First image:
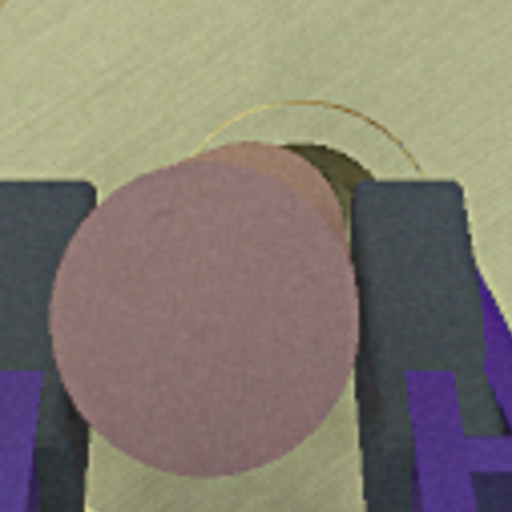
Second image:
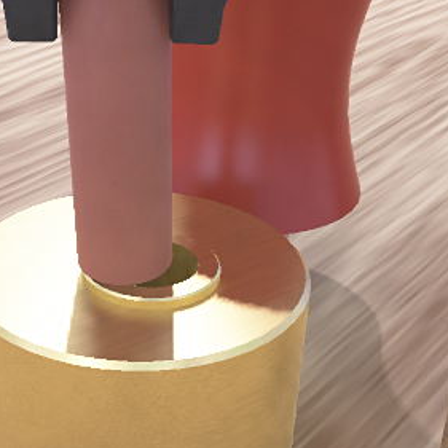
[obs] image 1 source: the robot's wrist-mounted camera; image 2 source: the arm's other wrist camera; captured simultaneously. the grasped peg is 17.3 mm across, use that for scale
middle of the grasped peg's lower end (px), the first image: (249, 238)
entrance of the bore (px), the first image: (301, 240)
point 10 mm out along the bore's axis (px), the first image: (305, 236)
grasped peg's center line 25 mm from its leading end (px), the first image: (239, 256)
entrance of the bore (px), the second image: (150, 262)
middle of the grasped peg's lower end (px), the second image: (125, 257)
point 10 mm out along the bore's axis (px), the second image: (152, 213)
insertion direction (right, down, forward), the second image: [-0.02, 0.87, 0.49]
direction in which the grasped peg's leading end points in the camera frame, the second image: [0.02, 0.82, 0.57]
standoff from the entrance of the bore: 1 mm
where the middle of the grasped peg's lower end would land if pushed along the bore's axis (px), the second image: (124, 262)
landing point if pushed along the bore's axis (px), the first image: (249, 238)

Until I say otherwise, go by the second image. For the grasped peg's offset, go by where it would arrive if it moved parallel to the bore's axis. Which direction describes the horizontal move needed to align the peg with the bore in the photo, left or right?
Right

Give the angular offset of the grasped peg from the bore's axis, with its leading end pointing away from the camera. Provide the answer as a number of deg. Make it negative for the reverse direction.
+5.1

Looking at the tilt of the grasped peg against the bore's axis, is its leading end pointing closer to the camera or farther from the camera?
farther

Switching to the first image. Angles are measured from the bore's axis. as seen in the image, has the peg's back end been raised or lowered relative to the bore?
it's been lowered.

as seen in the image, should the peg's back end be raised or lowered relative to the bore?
it should be raised.
